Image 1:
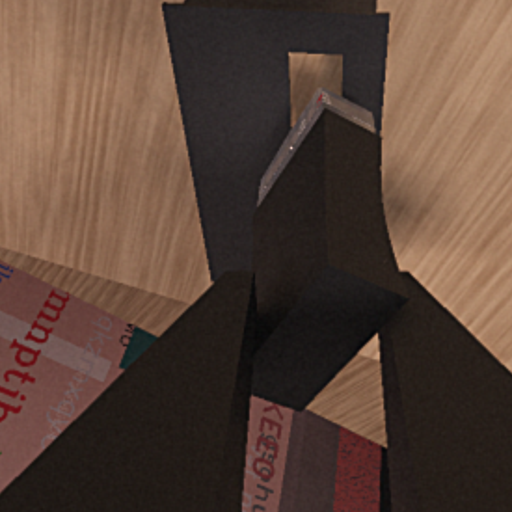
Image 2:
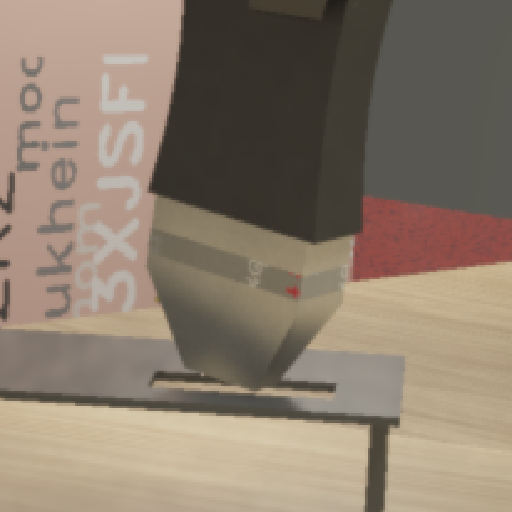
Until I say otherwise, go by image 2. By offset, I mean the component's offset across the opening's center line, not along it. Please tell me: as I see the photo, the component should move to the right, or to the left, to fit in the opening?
To the right
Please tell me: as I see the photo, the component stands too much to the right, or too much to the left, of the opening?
Too much to the left
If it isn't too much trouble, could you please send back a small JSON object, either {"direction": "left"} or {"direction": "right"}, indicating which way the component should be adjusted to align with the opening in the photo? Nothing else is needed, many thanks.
{"direction": "right"}
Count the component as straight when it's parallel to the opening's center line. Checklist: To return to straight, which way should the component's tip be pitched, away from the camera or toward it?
The tip should be pitched 7° toward the camera.
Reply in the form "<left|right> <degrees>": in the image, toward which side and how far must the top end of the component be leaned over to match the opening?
left 5
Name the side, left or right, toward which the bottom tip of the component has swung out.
left
